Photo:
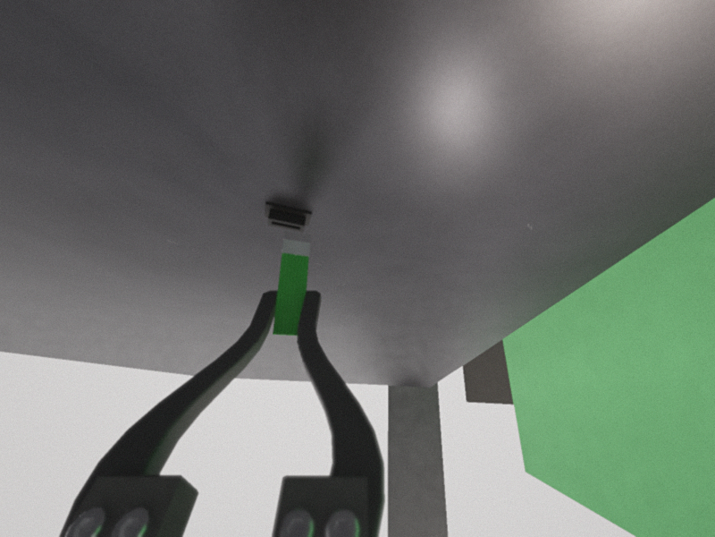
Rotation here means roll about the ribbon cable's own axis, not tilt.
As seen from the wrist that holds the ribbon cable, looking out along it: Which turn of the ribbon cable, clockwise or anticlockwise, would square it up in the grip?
anticlockwise
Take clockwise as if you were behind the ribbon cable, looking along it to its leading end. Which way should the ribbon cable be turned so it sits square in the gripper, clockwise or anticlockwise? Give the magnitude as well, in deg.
anticlockwise, 19°
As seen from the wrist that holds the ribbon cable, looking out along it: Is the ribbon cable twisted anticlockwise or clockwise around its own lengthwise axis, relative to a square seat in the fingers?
clockwise
